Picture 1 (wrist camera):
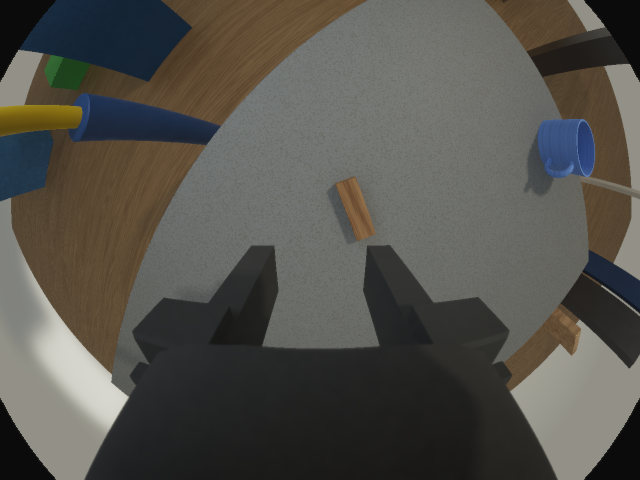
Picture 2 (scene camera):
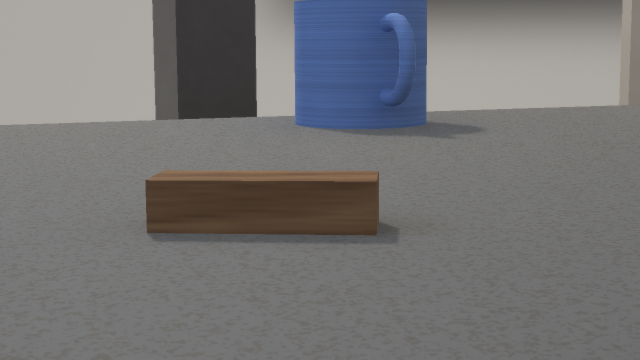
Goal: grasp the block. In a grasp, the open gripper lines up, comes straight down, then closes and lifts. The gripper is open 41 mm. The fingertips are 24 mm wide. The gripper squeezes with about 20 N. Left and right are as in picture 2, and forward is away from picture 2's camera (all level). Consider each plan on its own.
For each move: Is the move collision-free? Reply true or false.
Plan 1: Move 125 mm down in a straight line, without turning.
true
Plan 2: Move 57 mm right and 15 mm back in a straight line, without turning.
true
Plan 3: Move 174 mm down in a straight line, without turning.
false
